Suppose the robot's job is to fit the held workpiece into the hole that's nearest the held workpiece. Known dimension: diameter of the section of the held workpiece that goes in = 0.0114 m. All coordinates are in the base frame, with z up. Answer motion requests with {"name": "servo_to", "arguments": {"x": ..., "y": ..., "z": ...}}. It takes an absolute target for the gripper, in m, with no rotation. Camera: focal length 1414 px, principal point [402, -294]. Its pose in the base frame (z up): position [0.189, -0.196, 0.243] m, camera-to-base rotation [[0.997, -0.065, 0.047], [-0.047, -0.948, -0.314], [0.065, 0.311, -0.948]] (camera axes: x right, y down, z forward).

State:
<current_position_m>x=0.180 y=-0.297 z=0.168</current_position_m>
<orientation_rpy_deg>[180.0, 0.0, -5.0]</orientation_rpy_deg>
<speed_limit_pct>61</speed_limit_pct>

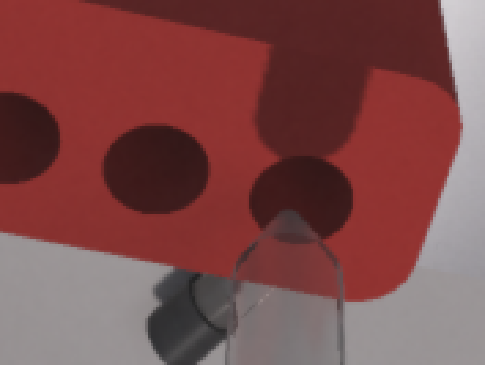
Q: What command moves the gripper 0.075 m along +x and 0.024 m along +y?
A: {"name": "servo_to", "arguments": {"x": 0.255, "y": -0.273, "z": 0.168}}
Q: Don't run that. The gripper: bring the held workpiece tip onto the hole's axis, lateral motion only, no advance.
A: {"name": "servo_to", "arguments": {"x": 0.181, "y": -0.300, "z": 0.168}}
